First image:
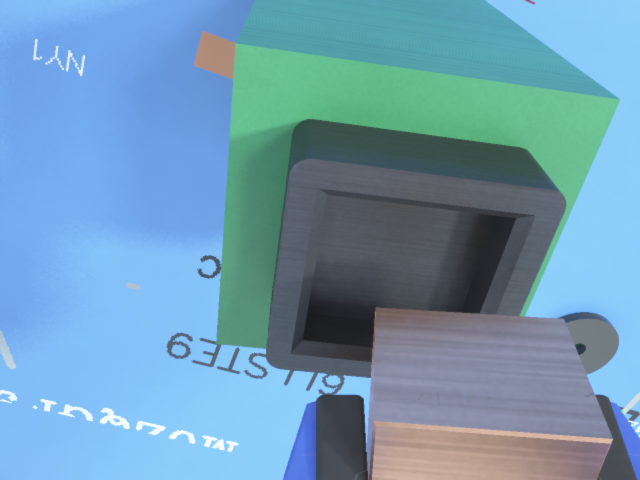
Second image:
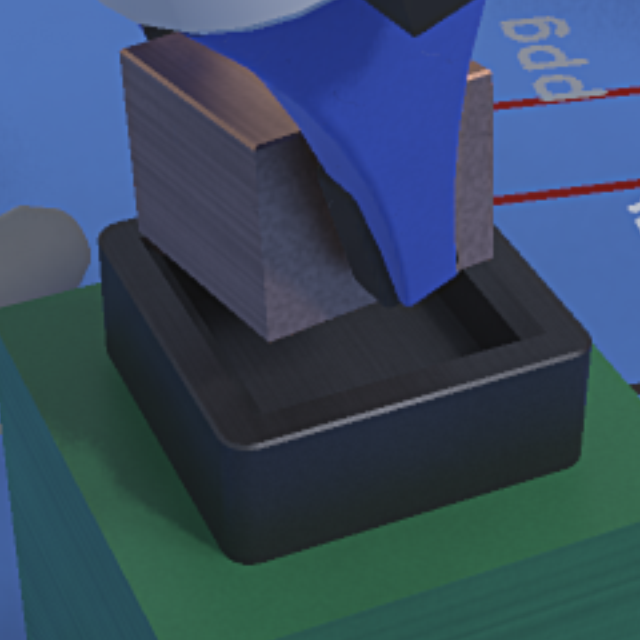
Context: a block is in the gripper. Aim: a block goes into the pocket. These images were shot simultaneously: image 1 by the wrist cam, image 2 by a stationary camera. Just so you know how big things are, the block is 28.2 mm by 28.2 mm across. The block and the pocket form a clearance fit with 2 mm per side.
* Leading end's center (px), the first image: [456, 377]
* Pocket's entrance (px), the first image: [403, 290]
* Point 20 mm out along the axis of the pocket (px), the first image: [421, 373]
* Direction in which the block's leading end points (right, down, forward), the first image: [0.10, -0.53, 0.84]
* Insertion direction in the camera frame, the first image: [-0.01, -0.54, 0.84]
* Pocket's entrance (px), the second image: [337, 284]
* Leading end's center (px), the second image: [313, 246]
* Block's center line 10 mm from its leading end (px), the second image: [308, 166]
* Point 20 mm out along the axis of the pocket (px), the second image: [338, 141]
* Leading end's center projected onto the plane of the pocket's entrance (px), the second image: [313, 341]
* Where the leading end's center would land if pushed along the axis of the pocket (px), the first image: [441, 324]
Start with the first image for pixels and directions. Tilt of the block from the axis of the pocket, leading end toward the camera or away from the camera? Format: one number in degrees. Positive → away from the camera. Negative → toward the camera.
2
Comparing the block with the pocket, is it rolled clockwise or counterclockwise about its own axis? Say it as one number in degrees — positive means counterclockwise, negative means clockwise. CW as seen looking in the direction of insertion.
8
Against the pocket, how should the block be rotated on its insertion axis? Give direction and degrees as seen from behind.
Clockwise 8°
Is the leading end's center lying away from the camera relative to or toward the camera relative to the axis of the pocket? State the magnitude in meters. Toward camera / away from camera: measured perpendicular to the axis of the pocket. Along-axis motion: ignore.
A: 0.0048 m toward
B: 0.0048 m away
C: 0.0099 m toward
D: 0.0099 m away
D
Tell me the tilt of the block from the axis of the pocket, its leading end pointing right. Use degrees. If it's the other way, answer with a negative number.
6
